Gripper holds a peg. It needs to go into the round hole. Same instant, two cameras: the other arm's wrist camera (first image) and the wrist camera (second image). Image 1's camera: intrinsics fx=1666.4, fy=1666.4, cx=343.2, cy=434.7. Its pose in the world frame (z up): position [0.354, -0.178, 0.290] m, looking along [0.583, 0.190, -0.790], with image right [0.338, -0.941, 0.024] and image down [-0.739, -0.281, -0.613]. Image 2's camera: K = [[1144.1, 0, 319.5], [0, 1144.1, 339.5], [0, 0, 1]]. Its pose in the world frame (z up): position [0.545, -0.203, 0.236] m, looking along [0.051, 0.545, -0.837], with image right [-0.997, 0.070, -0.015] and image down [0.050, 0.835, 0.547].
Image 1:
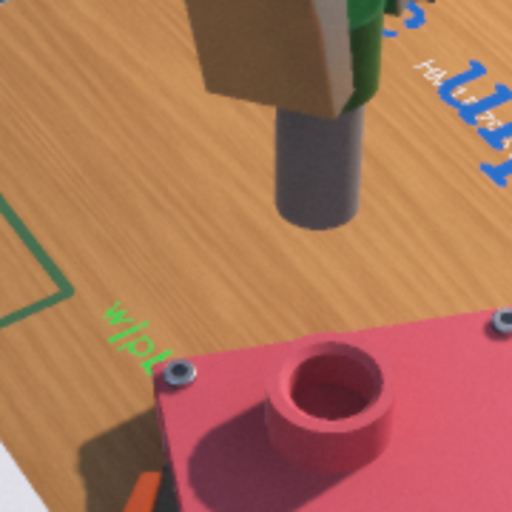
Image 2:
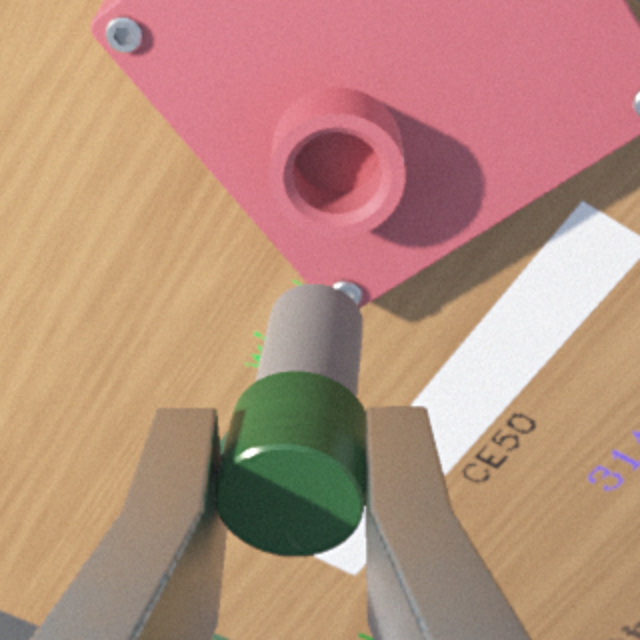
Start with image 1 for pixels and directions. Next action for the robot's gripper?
Swing the peg's tail end 4° towards the camera, pivoting on its tip. Move the peg 3 mm right and 5 mm towards the camera. Then guide it straight in.
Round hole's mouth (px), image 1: (331, 381)
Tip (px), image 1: (317, 201)
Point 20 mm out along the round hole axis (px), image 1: (333, 312)
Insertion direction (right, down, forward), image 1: [-0.02, 0.61, 0.79]
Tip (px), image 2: (316, 323)
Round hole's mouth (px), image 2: (337, 177)
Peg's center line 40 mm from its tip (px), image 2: (290, 491)
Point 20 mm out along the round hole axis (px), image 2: (336, 227)
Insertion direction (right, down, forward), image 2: [0.01, -0.55, 0.84]
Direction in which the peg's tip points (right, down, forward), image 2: [0.08, -0.56, 0.82]
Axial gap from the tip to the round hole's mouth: 44 mm
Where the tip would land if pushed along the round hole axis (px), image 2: (320, 201)
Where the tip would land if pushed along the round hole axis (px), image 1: (314, 361)

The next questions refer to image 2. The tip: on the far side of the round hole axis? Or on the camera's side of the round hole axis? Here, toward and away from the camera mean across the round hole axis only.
Far side

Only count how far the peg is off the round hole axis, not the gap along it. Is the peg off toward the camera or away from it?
away
